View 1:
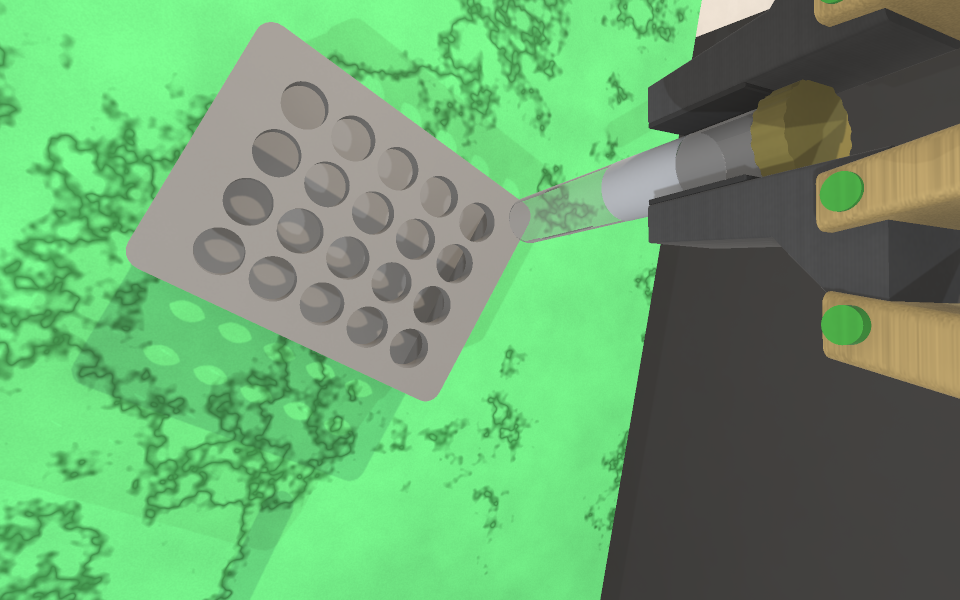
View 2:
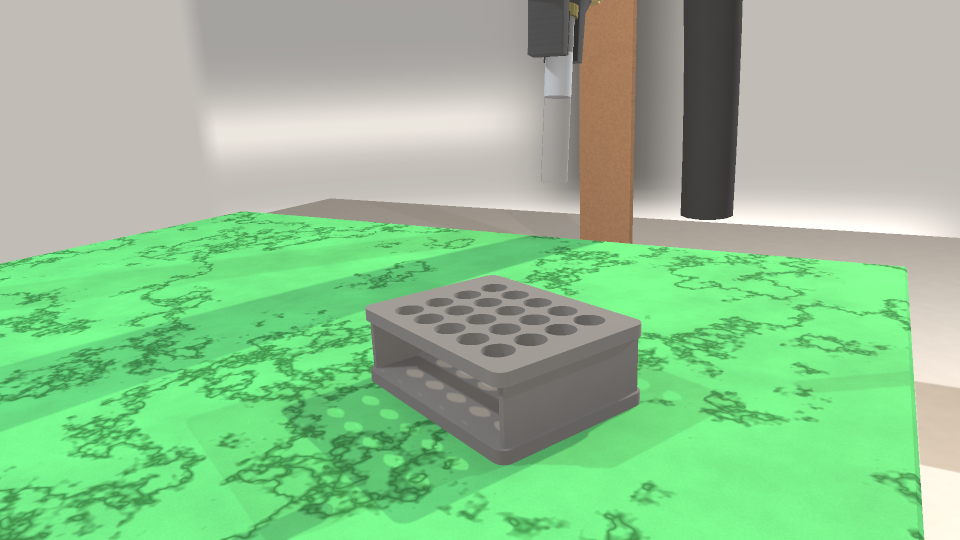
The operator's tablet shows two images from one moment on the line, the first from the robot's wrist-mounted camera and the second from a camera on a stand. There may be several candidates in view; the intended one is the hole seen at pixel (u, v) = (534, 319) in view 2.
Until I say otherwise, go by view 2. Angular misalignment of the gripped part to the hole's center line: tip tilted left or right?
Left

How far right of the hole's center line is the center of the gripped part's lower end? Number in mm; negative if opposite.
10.3

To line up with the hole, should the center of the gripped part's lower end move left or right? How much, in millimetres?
10.3 mm left

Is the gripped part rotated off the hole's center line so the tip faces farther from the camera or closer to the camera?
Closer

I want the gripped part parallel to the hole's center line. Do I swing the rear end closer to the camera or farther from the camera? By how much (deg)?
8 deg closer

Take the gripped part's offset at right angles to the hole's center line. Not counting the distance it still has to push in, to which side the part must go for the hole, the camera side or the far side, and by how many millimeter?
To the camera side, 3.8 mm.

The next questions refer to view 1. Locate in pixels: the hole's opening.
[415, 239]

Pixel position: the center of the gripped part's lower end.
[527, 220]

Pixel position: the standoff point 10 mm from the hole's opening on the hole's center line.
[425, 240]

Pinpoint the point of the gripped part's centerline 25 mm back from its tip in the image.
[584, 203]

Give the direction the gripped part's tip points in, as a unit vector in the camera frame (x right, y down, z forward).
[-0.43, 0.02, 0.90]

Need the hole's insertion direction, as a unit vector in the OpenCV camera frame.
[-0.43, -0.13, 0.89]

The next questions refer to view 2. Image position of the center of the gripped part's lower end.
[553, 183]

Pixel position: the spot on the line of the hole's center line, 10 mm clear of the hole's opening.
[533, 300]

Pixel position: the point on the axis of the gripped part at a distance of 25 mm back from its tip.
[556, 128]

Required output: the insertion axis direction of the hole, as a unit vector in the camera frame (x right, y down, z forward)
[0.04, 0.96, 0.26]

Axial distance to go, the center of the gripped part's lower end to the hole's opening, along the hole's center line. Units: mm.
65.6 mm

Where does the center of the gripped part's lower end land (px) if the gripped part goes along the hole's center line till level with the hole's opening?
[555, 316]

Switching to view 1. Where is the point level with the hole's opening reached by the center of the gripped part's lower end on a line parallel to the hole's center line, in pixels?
[437, 221]

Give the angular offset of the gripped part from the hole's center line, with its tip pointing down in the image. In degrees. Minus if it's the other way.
9
